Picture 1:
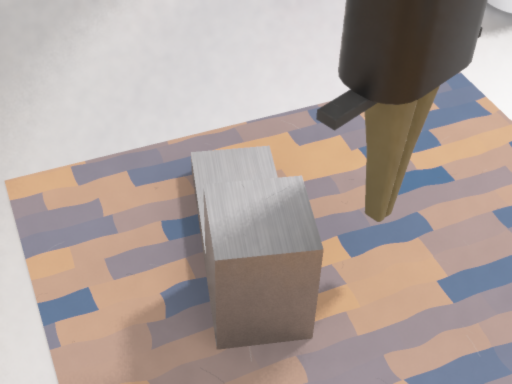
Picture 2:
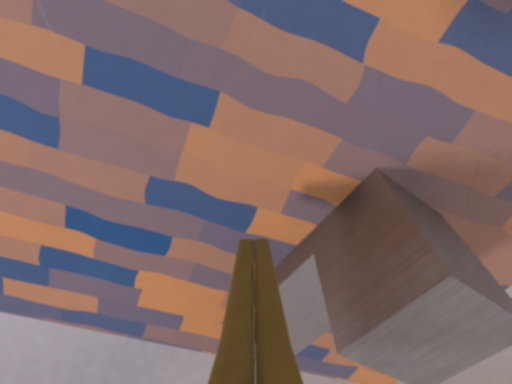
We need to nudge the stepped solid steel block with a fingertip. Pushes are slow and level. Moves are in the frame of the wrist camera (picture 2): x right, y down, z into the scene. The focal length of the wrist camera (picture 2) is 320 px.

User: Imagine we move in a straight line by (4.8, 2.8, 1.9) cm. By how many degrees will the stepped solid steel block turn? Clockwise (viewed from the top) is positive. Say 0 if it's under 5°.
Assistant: 0

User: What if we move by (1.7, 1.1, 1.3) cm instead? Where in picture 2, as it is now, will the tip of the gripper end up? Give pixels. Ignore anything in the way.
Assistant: (292, 267)

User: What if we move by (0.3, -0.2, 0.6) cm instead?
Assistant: (262, 240)
